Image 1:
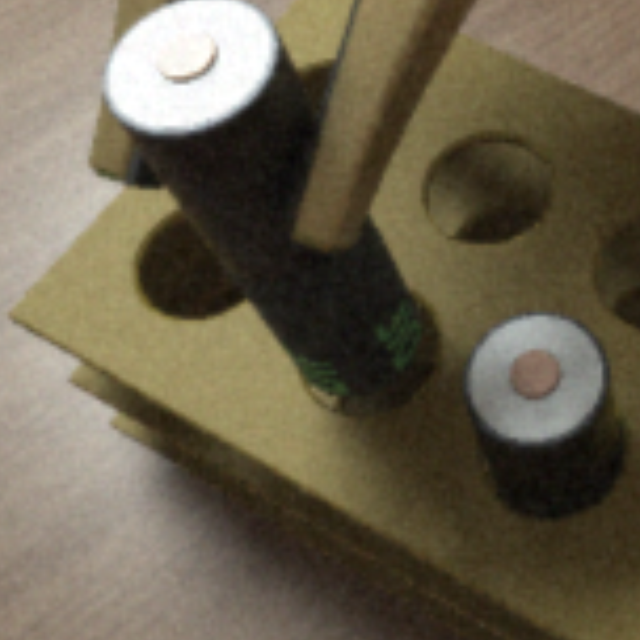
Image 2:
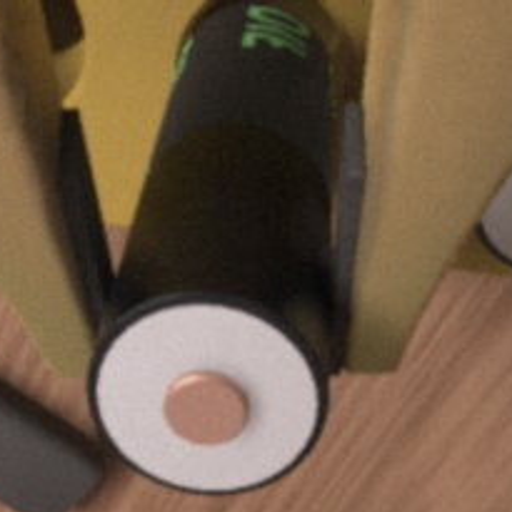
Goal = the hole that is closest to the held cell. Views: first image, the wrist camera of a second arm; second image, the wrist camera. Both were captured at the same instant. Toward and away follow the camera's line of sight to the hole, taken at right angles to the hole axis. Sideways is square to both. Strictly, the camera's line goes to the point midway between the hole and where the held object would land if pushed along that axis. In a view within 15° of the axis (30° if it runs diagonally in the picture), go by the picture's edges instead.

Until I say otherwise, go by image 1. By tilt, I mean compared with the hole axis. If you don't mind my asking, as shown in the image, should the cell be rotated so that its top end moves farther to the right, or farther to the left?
Its top end should move 3° farther to the right.
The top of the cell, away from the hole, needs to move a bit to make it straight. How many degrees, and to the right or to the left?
3° to the right
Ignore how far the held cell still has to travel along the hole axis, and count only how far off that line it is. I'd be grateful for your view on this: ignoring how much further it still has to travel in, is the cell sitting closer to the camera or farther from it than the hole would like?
farther
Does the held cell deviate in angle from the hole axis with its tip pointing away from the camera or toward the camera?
toward
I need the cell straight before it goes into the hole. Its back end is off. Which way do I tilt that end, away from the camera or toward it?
Toward the camera.
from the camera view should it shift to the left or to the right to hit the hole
to the right
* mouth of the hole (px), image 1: (371,347)
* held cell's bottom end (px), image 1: (359,338)
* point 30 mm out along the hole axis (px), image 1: (322,245)
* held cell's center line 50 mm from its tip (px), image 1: (239,142)
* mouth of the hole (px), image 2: (265,76)
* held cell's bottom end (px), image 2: (255,86)
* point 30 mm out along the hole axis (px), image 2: (267,182)
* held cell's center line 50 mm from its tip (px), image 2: (222,303)
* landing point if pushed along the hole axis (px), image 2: (255,78)
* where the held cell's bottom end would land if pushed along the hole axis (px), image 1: (363,346)
